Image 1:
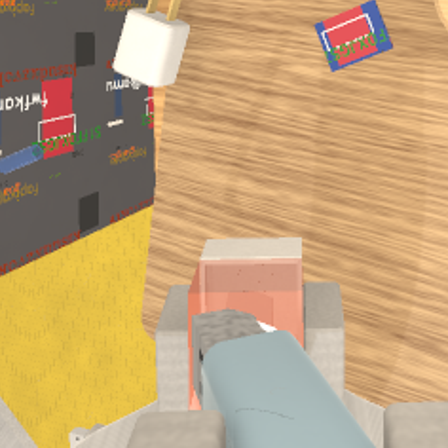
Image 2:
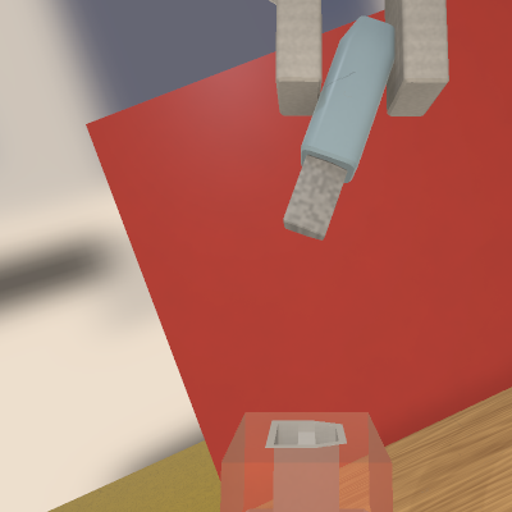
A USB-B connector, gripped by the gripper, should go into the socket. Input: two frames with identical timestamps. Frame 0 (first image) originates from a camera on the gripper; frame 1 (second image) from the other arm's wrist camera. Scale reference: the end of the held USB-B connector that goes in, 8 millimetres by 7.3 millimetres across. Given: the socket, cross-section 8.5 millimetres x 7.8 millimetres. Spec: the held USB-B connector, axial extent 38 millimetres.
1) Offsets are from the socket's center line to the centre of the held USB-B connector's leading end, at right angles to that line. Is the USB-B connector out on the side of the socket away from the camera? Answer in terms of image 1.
No
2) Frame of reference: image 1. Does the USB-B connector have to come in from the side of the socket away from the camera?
No
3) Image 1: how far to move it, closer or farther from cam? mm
farther, 15.7 mm
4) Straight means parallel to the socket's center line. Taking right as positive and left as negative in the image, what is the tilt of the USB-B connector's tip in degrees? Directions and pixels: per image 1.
-19°
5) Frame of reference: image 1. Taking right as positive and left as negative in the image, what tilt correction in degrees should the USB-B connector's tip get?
19°
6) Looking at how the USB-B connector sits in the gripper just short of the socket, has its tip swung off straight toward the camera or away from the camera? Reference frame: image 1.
Its tip has swung 5° away from the camera.
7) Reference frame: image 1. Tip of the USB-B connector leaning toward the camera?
No
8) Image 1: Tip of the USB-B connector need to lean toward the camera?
Yes
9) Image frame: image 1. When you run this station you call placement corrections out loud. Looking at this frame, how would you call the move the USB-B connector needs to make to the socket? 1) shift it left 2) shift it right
2
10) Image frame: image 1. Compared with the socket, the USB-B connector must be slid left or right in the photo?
Right
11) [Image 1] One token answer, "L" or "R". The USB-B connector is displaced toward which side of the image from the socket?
L
